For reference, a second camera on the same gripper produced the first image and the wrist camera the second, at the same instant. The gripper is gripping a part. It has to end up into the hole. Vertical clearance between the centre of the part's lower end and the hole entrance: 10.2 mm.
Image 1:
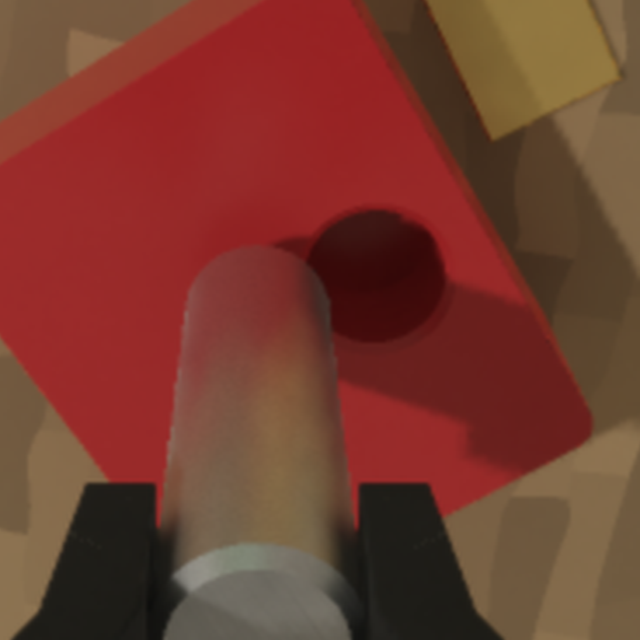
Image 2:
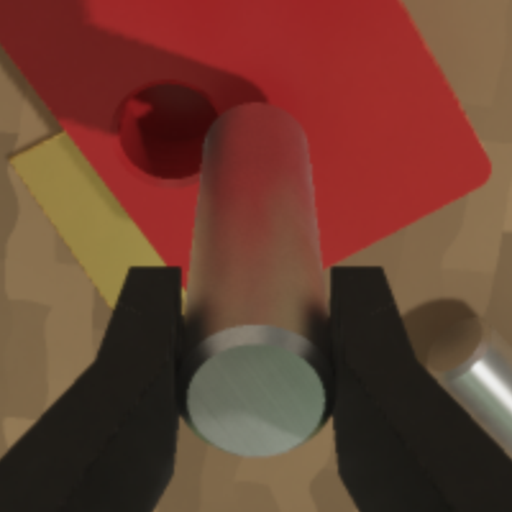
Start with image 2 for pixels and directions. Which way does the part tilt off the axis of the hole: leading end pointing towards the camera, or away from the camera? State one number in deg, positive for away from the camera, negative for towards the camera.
0.0

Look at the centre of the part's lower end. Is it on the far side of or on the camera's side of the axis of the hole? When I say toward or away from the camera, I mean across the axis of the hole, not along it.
camera's side
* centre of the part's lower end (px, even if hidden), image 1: (257, 308)
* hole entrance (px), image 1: (375, 281)
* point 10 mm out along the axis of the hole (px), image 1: (380, 302)
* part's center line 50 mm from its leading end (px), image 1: (257, 448)
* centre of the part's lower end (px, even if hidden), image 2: (256, 148)
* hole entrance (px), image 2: (169, 135)
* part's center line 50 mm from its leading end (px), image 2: (256, 252)
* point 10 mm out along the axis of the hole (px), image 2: (166, 151)
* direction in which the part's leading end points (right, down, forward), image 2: [0.00, -0.40, 0.91]
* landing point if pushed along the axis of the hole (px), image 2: (256, 131)
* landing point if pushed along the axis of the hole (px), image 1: (257, 286)
